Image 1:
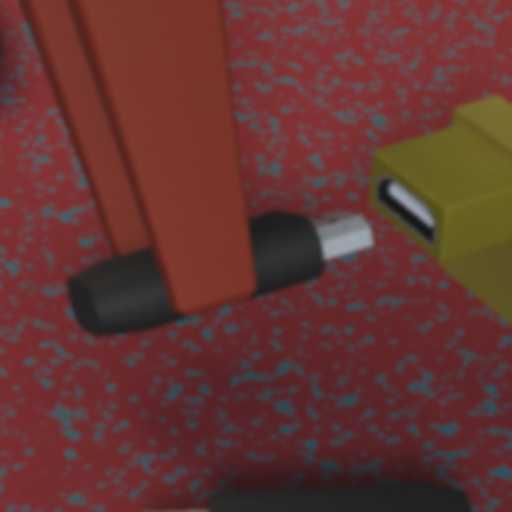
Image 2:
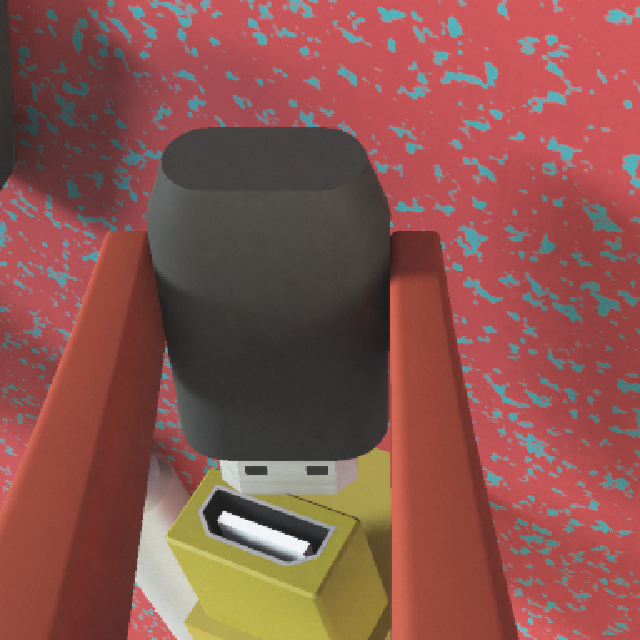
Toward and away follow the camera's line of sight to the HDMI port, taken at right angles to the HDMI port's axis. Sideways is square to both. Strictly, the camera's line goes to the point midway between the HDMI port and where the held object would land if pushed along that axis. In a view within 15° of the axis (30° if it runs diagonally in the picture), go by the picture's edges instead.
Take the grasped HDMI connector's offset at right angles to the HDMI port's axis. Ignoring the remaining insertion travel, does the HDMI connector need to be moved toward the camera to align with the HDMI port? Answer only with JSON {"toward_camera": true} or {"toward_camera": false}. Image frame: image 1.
{"toward_camera": true}

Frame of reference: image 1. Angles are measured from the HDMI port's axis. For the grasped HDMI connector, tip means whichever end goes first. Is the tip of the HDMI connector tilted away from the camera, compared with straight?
No

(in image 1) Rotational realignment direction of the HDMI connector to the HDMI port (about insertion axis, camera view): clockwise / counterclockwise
clockwise

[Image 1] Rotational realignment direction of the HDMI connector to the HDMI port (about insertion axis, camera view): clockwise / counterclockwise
clockwise

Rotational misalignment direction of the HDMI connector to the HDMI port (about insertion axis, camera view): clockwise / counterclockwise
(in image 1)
counterclockwise
